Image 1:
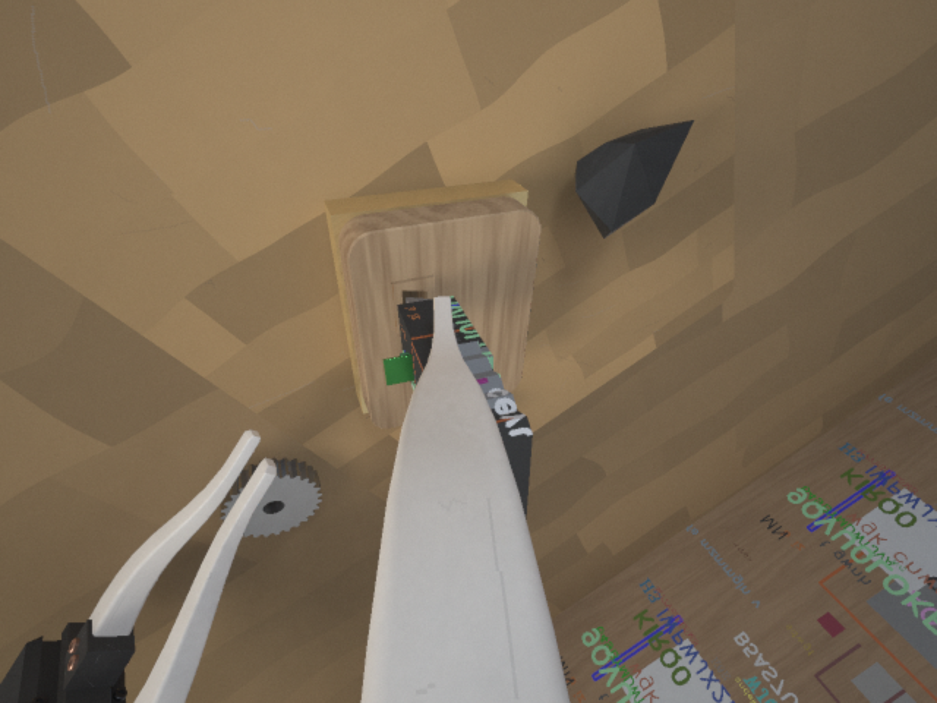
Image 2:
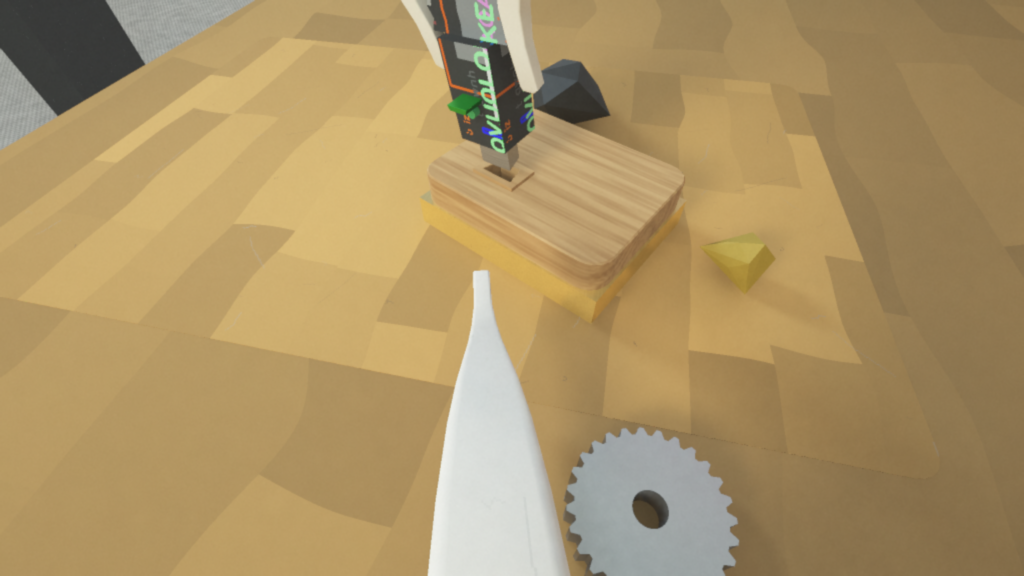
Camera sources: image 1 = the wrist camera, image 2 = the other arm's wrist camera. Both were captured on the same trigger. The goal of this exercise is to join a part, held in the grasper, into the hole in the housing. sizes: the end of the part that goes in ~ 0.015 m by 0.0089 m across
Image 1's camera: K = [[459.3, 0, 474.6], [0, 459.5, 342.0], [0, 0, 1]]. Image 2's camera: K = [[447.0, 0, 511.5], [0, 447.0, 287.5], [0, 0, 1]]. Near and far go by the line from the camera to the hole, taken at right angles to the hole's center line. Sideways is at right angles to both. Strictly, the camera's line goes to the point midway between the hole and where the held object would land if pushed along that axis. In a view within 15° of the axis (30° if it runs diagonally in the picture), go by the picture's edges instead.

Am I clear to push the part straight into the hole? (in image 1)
No. Swing the part's back end 3° right and 7° to the far side, pivoting on its tip. Then push it straight in.
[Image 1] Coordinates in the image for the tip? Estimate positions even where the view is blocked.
(419, 313)
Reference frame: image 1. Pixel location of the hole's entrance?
(415, 306)
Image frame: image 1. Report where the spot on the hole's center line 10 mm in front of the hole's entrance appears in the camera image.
(424, 320)
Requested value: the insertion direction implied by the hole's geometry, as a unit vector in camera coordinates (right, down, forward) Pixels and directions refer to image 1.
[-0.40, -0.57, 0.72]
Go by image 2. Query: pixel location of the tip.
(503, 160)
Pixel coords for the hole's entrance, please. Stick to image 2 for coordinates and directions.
(503, 169)
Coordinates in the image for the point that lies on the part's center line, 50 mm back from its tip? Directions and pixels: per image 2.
(480, 33)
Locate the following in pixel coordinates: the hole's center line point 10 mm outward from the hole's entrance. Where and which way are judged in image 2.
(503, 149)
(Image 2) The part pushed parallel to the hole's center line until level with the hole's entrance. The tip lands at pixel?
(503, 169)
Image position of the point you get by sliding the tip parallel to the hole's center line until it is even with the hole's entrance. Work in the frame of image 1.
(415, 306)
